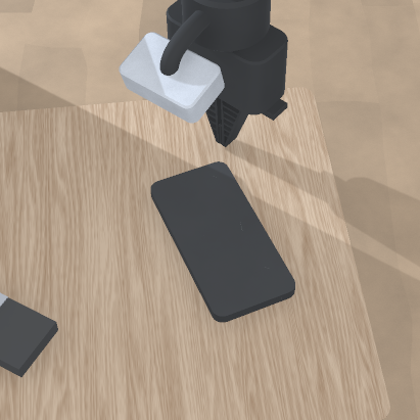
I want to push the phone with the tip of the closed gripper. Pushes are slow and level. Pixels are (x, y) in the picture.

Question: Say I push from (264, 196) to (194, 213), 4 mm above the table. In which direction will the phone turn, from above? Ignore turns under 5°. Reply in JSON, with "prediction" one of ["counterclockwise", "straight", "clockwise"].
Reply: {"prediction": "counterclockwise"}
